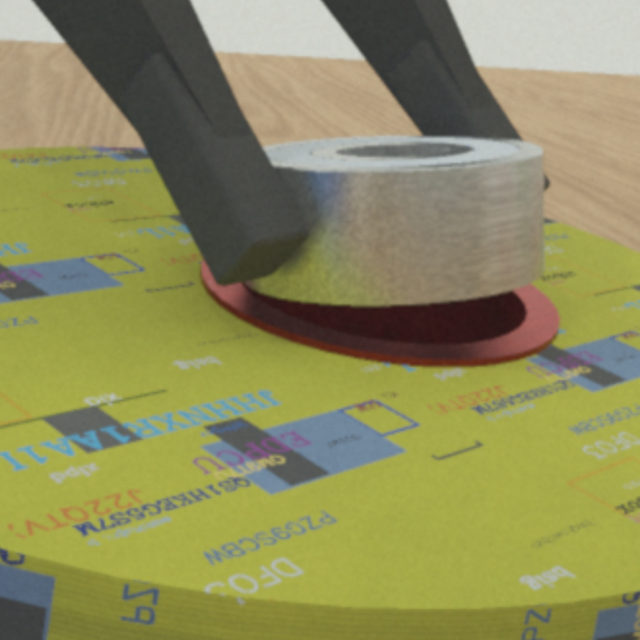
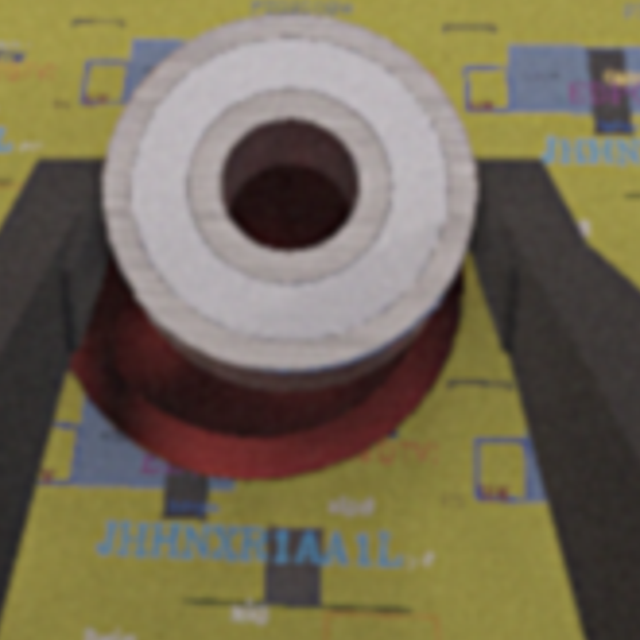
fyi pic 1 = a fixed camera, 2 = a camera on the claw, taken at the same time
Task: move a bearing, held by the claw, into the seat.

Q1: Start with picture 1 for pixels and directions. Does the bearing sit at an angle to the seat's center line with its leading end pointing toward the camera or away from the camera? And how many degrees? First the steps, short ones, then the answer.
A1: If it were straight, the bearing would be seen about 72° from end-on
It's seen about 78° from end-on
Its rear end leans 78 - 72 = 6° away from the camera, so its leading end points toward the camera
=> 6° toward

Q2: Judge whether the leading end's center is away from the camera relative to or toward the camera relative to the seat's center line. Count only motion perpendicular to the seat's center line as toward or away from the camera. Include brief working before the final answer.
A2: Picture 1: leading end at [395, 270], seat at [383, 286]
Picture 2: leading end at [289, 224], seat at [258, 276]
Let g be the gap along the axis, d the offset away from picture 1's camera, and s the offset to the right in picture 1
s ≈ 1.3 mm
In picture 1 it looks 2.5 mm out along the axis: 0.95 g + 0.32 d = 2.5
In picture 2 it looks 5.0 mm across the axis (right is positive): -0.86 d - 0.51 s = 5.0
Solving: g = 4.8 mm, d = -6.6 mm
=> Toward

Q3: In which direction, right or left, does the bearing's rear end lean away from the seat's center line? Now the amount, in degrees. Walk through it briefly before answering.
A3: Leading end at [395, 270]
10 mm back along its center line: [393, 202]
If it were straight, that would be at [406, 204]
The difference has a component of 13.2 px left
At about 6.94 px/mm, that's 13.2 / 6.94 = 1.9 mm
Its rear end leans asin(1.9 / 10) = 11° that way, so its leading end points right
=> 11° left

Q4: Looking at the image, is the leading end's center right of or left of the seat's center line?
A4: Right
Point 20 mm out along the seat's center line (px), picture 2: [248, 204]
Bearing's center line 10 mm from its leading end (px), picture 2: [289, 202]
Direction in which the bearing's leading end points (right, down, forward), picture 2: [0.00, 0.27, 0.96]
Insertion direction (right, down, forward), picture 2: [0.04, 0.46, 0.88]
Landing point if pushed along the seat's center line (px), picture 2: [291, 240]
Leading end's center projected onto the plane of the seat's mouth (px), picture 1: [389, 302]

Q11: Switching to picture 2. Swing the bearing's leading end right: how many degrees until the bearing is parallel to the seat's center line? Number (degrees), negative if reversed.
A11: 1

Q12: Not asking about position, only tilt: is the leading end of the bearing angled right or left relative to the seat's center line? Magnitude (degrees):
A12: 1° left
